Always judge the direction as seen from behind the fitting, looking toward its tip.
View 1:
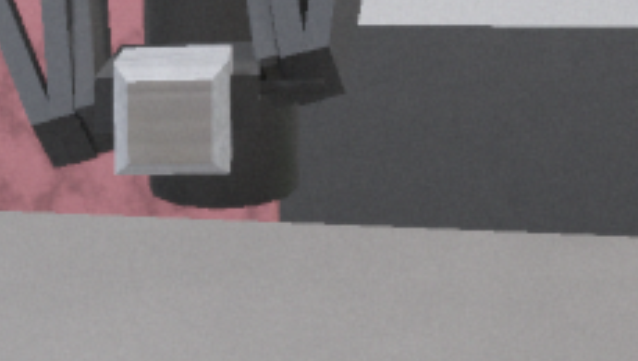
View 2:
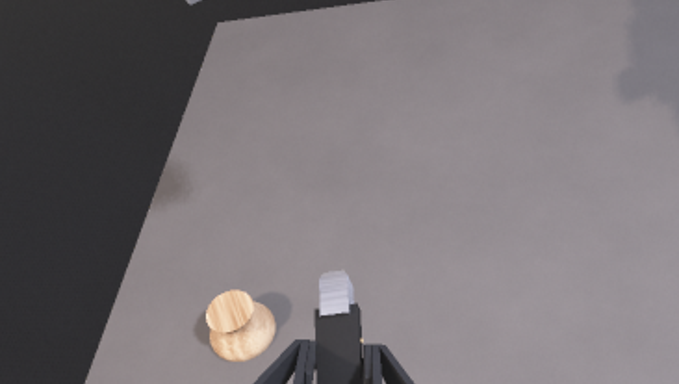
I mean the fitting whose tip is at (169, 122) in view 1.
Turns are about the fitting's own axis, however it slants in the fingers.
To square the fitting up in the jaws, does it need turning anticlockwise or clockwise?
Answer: Clockwise

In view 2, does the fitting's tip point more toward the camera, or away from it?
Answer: Away

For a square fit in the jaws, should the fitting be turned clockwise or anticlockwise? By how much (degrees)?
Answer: 14.5° clockwise

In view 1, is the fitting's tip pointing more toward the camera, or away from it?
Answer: Toward
